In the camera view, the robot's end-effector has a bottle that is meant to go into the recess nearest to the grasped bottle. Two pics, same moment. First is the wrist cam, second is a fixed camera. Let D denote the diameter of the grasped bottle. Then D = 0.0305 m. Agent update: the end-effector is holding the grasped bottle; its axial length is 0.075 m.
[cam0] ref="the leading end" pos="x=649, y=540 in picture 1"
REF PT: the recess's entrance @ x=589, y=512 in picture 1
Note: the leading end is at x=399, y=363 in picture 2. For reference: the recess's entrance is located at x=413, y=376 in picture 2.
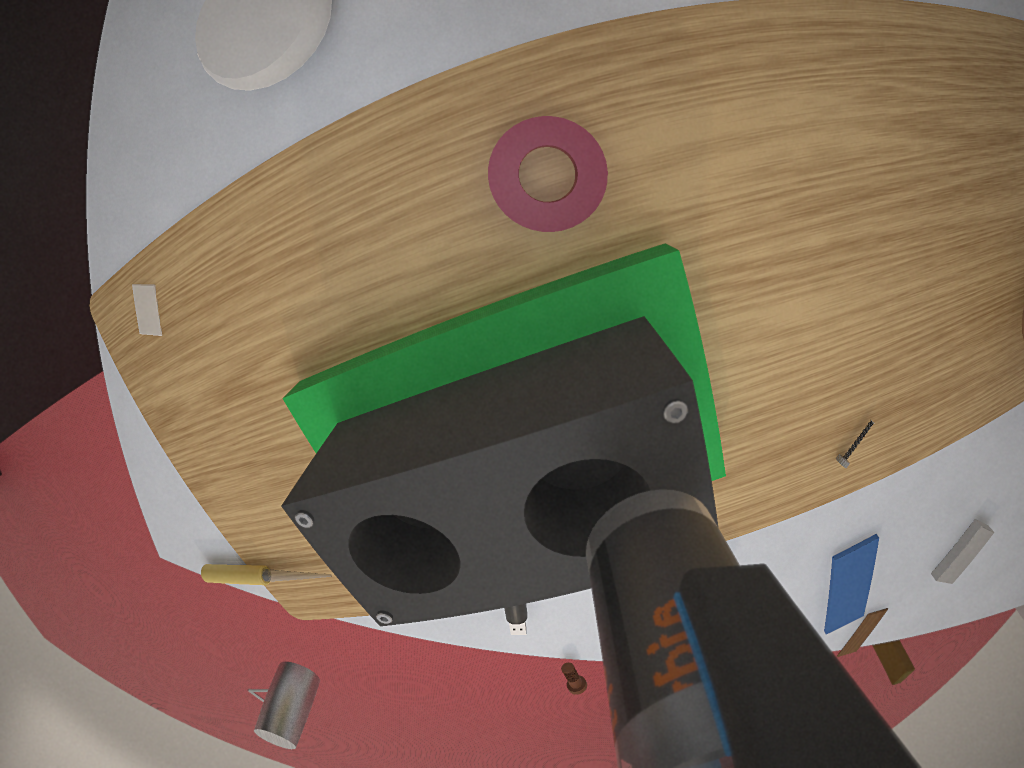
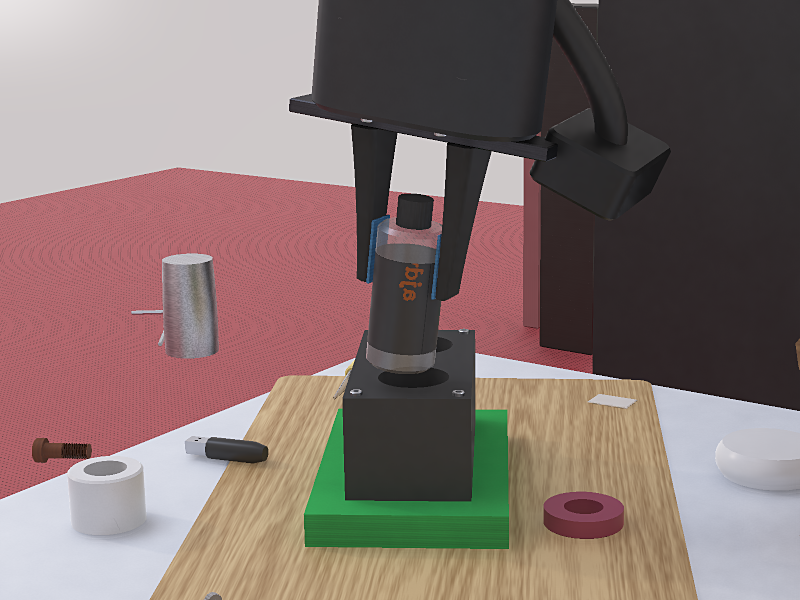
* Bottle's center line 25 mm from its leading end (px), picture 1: x=676, y=616
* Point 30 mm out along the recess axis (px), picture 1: x=602, y=608
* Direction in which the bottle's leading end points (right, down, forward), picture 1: [0.04, -0.31, 0.95]
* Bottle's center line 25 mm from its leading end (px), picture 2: x=405, y=309
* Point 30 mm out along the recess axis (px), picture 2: x=412, y=312
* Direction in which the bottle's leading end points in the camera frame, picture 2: [-0.09, 0.95, 0.30]
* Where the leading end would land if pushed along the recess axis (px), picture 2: x=400, y=385
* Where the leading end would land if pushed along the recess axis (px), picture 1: x=641, y=512
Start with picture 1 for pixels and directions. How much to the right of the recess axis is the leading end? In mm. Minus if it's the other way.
12.8
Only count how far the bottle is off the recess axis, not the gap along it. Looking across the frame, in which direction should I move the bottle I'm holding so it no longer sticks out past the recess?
To the left.
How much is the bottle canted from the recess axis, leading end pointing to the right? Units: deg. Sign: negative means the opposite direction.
-3
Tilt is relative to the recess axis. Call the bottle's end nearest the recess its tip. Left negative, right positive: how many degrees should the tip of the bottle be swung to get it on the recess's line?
3°
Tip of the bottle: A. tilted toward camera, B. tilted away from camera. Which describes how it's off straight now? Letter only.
B
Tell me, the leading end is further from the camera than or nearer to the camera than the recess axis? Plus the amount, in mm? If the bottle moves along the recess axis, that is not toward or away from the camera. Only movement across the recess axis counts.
4.2 mm further
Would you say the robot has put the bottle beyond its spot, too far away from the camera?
Yes
